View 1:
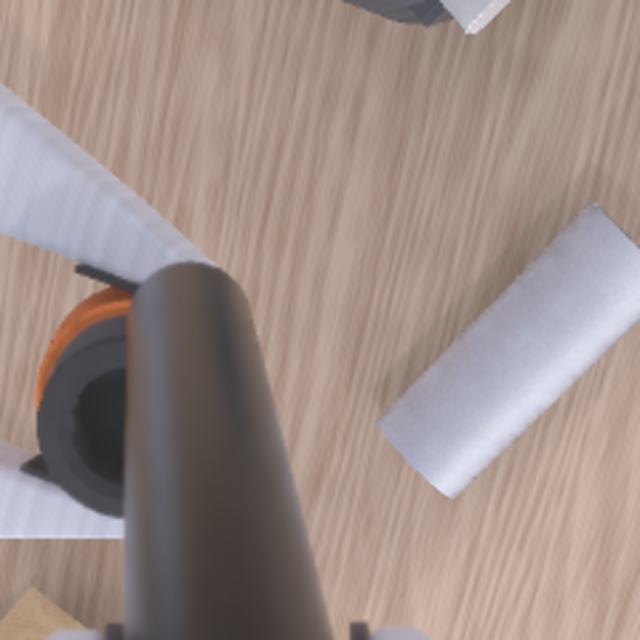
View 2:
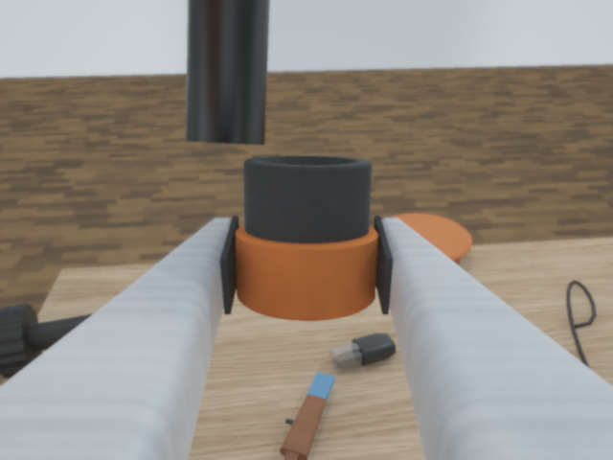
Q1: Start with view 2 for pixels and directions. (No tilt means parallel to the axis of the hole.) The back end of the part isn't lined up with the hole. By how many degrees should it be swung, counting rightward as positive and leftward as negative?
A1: -2.4°
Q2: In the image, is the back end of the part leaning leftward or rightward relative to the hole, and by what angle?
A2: Rightward, 2.4°
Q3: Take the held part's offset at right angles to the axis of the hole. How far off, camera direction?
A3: 3.8 mm too far from the camera.
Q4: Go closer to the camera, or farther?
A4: Closer.
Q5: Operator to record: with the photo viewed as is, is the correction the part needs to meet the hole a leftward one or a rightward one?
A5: Rightward
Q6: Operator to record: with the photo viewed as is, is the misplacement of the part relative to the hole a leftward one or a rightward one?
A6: Leftward
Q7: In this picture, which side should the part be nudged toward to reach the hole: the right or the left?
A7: It should be nudged toward the right.
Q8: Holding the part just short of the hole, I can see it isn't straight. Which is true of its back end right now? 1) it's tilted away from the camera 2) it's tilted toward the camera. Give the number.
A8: 1
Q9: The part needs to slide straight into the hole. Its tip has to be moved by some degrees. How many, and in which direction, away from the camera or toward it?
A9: 3.9 degrees, away from the camera.
